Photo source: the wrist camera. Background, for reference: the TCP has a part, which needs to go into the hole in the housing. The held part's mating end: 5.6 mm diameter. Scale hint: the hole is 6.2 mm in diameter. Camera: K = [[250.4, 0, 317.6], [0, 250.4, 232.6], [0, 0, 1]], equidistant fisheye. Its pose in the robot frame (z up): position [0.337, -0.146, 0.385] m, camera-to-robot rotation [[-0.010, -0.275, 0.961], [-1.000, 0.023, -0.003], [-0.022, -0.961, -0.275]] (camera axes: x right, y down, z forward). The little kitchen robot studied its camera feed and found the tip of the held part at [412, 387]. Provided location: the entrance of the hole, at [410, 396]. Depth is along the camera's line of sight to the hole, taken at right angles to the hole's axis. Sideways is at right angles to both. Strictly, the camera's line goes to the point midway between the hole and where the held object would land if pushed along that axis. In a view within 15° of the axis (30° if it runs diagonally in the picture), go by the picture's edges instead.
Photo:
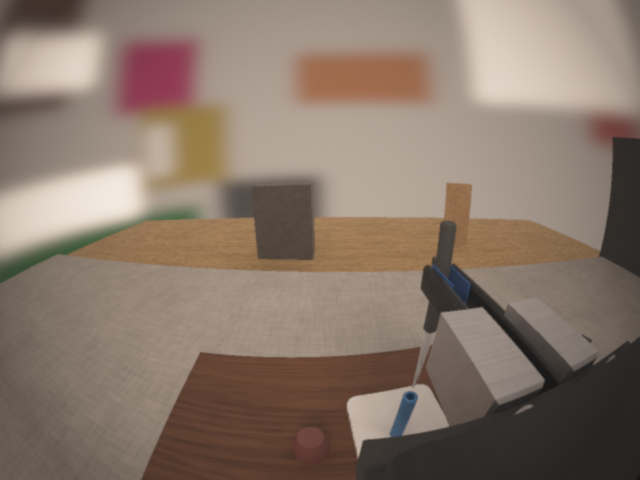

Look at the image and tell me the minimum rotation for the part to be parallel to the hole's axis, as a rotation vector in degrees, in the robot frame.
[0, 0, 0]
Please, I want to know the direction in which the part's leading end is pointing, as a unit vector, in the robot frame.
[0.00, 0.00, -1.00]
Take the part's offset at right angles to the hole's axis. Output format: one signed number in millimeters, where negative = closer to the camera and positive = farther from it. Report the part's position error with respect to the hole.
-3
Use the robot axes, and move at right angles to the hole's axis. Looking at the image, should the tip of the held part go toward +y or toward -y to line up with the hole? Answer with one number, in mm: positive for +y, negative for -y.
-2
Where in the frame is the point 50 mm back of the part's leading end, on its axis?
[431, 324]
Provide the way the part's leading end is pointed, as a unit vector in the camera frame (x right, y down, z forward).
[0.02, 0.96, 0.27]
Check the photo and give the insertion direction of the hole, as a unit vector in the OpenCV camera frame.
[0.02, 0.96, 0.27]
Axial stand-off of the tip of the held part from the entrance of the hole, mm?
12 mm
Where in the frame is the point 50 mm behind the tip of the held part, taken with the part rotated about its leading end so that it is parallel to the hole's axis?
[431, 324]
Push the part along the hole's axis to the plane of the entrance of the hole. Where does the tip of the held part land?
[408, 399]
